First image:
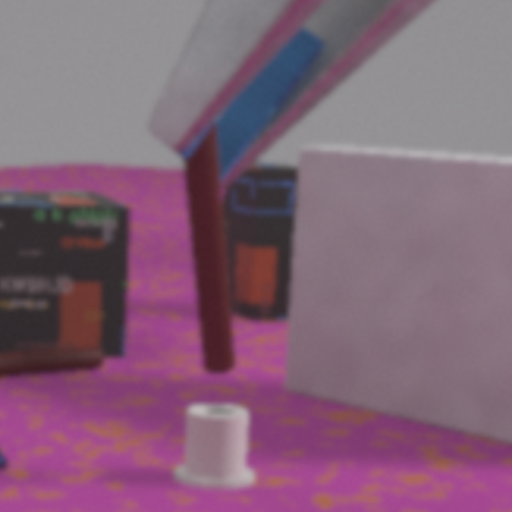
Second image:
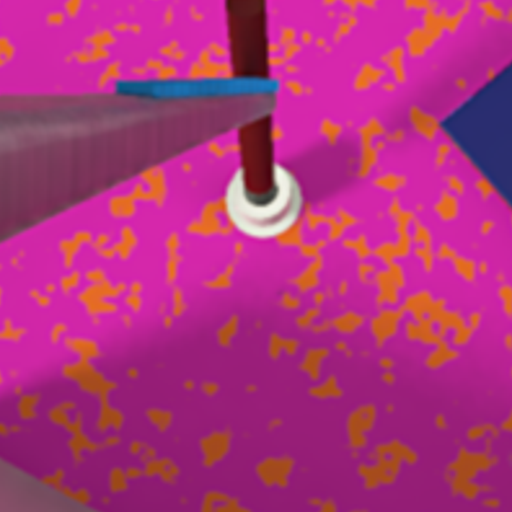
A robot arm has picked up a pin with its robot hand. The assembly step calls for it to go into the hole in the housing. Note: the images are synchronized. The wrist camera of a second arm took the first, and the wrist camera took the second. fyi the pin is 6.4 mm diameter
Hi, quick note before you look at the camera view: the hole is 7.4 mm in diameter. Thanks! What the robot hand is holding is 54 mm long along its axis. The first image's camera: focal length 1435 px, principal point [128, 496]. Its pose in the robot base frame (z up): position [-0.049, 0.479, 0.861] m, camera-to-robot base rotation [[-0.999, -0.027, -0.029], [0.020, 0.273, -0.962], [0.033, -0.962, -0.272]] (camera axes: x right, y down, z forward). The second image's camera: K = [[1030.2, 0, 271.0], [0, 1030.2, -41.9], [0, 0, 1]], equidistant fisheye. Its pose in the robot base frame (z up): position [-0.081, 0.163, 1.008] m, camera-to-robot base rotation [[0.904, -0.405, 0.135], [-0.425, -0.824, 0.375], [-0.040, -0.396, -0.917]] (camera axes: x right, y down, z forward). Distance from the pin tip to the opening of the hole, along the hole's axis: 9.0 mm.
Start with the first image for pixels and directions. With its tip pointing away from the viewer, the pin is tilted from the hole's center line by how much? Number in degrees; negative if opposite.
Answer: 19
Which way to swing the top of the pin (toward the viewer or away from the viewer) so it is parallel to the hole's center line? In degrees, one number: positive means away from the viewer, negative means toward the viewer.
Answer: 19
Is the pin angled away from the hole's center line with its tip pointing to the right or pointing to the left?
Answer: Right
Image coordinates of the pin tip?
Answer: [219, 366]
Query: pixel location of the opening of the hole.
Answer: [217, 410]
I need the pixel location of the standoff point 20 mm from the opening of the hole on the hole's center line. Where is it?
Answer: [222, 309]
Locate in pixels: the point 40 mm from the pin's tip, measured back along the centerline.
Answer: [201, 171]
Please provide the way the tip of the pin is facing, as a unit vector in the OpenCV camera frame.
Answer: [0.11, 0.83, 0.55]
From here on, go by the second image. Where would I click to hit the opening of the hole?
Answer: [260, 189]
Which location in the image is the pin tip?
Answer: [258, 180]
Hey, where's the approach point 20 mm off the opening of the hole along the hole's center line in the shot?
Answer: [255, 169]
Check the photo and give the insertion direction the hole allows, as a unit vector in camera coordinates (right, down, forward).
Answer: [0.04, 0.40, 0.92]
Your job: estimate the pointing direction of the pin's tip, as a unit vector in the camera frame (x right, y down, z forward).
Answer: [0.03, 0.68, 0.73]
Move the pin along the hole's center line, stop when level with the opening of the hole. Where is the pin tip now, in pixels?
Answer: [261, 189]
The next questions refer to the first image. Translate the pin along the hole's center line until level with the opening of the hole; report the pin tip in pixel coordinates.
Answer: [217, 410]
